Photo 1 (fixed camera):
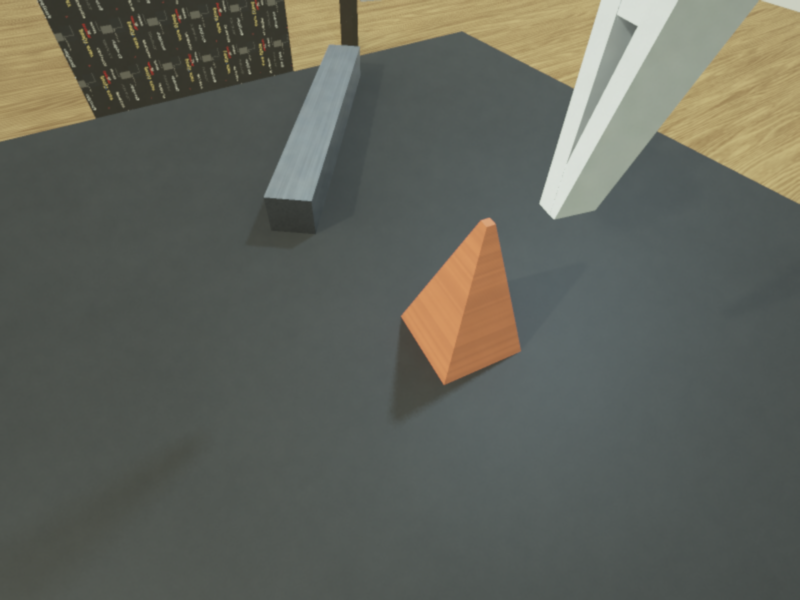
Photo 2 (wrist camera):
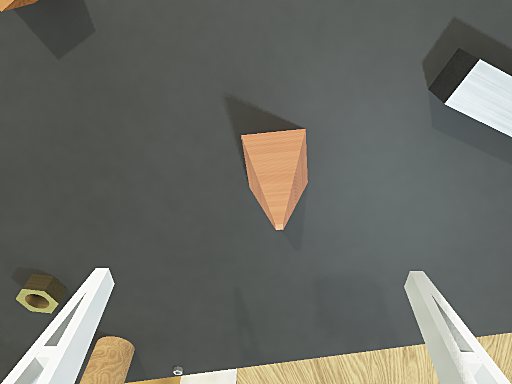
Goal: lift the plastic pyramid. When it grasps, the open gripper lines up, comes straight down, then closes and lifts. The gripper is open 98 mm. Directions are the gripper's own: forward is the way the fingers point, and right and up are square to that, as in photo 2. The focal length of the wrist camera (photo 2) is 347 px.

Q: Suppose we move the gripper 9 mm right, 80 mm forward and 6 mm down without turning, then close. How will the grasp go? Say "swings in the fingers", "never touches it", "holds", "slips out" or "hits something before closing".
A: never touches it

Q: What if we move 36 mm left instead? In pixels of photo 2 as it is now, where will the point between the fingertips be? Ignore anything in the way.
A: (149, 276)

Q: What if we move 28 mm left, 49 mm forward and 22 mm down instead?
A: (202, 227)
